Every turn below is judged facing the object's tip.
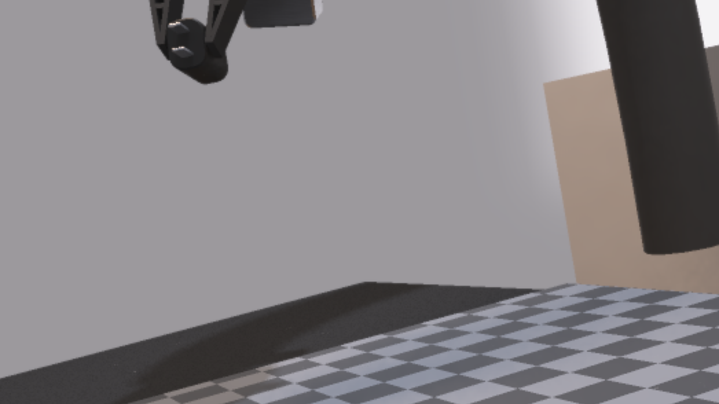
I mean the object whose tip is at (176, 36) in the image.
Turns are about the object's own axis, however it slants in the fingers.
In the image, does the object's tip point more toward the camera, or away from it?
Toward
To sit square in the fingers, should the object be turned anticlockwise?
No
